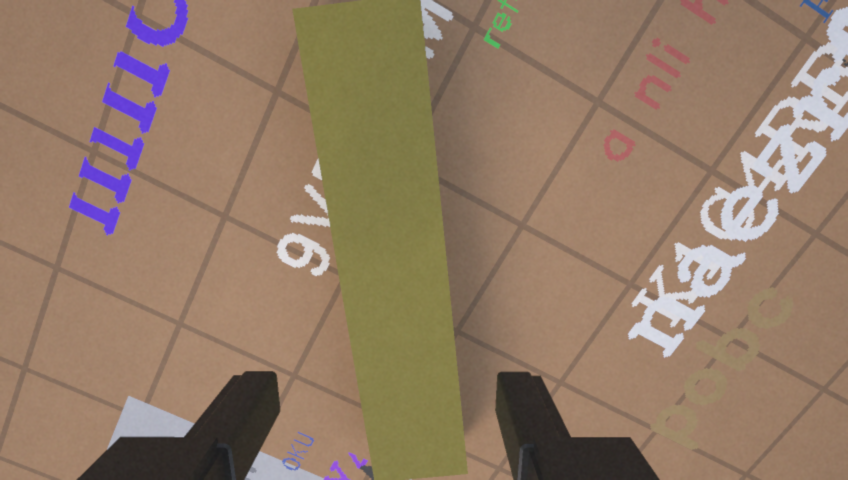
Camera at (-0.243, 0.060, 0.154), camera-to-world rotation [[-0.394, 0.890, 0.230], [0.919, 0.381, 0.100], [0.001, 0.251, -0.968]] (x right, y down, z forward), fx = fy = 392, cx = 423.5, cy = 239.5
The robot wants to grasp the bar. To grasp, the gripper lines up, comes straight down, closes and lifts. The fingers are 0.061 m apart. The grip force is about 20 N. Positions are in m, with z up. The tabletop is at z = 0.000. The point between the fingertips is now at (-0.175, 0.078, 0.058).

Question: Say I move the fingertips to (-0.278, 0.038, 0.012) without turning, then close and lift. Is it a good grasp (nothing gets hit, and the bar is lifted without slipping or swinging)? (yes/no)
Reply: no
